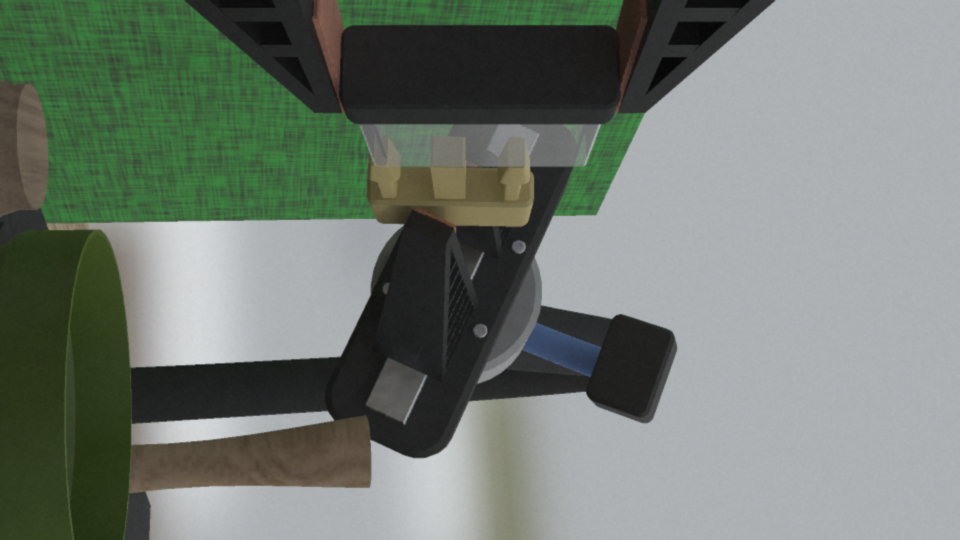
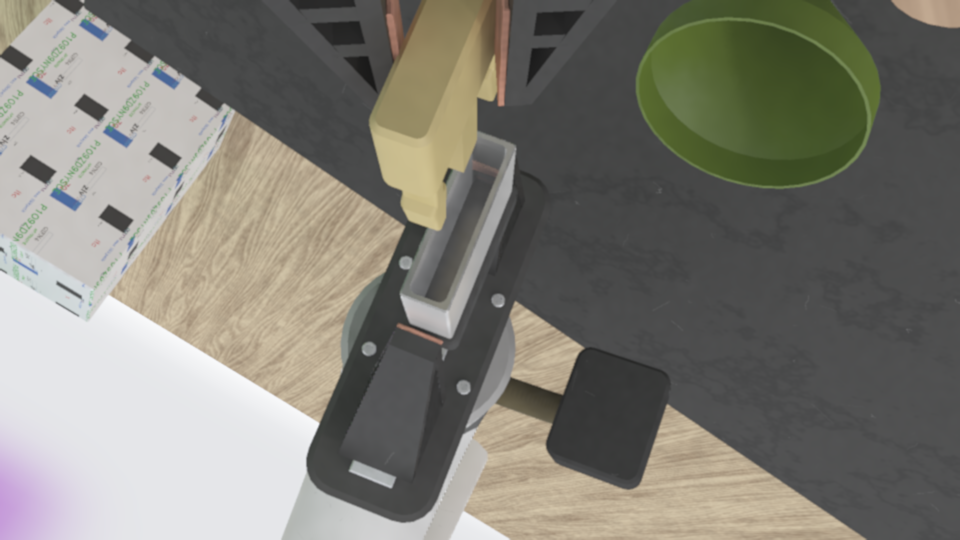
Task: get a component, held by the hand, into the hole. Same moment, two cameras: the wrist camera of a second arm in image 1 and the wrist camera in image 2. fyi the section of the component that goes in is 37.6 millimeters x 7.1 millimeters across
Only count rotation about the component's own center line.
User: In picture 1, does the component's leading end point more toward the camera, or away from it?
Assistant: toward

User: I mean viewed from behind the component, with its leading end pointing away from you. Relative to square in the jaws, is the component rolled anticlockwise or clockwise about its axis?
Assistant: clockwise

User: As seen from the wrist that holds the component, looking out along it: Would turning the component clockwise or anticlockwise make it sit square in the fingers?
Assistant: anticlockwise
